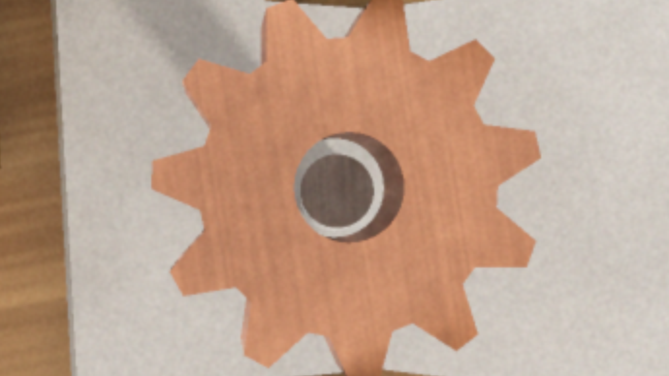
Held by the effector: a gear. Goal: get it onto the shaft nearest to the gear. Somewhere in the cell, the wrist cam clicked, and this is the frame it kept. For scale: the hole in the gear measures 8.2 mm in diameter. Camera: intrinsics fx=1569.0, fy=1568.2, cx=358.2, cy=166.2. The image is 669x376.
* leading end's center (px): (334,187)
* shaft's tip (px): (337,190)
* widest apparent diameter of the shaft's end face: 74 px
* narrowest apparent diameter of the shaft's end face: 73 px
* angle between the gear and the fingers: 33°
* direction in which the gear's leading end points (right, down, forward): [-0.09, 0.02, 1.00]
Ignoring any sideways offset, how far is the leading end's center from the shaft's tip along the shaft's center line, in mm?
Can't tell exactly when looking along the axis: roughly 1 to 16 mm. A side view would settle it.
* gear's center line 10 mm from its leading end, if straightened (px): (336,182)
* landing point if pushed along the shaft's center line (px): (333,189)
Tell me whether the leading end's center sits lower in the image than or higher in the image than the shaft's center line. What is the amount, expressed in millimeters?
0 mm
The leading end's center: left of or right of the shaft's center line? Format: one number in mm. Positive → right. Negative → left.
0
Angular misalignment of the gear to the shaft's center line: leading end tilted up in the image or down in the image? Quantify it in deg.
2° up
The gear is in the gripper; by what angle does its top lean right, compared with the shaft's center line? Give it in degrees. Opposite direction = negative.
3
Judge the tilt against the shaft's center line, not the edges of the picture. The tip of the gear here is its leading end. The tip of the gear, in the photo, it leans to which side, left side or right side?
left
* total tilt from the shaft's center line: 4°
